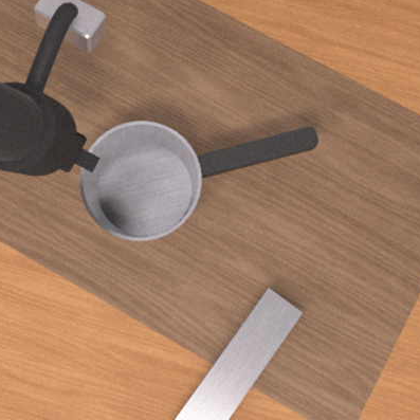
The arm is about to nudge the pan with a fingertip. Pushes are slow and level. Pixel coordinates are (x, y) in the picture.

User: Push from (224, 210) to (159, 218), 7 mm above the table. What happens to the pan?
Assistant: It slides, and turns clockwise by about 40° (seen from above).

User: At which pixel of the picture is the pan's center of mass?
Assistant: (151, 184)

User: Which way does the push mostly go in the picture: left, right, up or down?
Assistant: left
